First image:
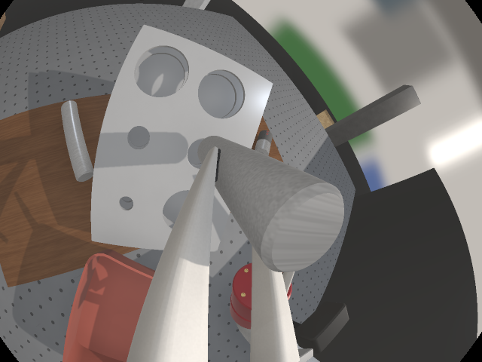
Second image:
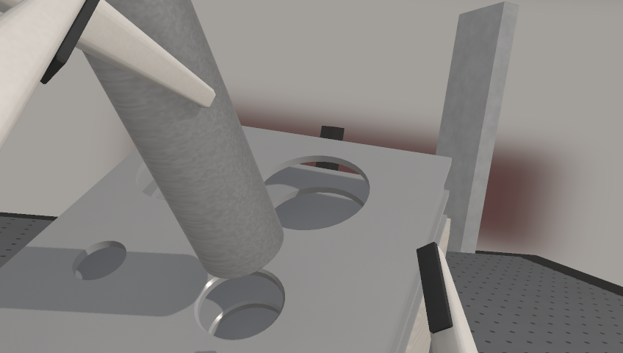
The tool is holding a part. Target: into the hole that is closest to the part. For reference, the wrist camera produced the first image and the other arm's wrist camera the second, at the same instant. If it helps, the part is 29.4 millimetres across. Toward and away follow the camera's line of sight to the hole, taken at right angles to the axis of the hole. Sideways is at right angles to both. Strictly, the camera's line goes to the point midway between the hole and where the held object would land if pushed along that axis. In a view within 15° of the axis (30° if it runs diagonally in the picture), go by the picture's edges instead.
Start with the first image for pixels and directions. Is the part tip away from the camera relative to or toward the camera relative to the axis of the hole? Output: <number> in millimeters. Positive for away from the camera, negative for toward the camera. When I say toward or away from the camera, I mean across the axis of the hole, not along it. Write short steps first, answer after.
The first image: leading end at [213, 151], hole at [202, 154]
The second image: leading end at [244, 249], hole at [239, 301]
Let g be the gap along the axis, d the offset away from the first image's camera, and s the offset downward in the first image
s ≈ -7.1 mm
In the first image it looks 7.4 mm out along the axis: 0.34 g + 0.94 d + 0.05 s = 7.4
In the second image it looks 16.1 mm out along the axis: 0.66 g - 0.59 d - 0.46 s = 16.1
Solving: g = 20.3 mm, d = 0.9 mm
=> 0.9
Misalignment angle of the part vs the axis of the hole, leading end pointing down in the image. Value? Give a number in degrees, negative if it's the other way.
-5
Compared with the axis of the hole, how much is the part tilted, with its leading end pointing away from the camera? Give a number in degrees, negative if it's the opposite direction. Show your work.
Leading end at [213, 151]
50 mm back along its center line: [228, 164]
If it were straight, that would be at [240, 163]
The difference has a component of 9.1 px toward the camera
At about 1.32 px/mm, that's 9.1 / 1.32 = 6.9 mm
Its rear end leans asin(6.9 / 50) = 8° that way, so its leading end points away from the camera
=> 8
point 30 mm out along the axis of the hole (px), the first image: [212, 160]
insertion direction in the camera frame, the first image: [-0.48, -0.29, 0.83]
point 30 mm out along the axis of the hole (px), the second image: [222, 241]
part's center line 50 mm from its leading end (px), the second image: [186, 127]
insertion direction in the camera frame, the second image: [0.10, 0.79, 0.61]
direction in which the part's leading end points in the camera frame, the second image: [0.25, 0.77, 0.58]
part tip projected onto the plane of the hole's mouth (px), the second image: [254, 288]
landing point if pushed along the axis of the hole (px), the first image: [206, 148]
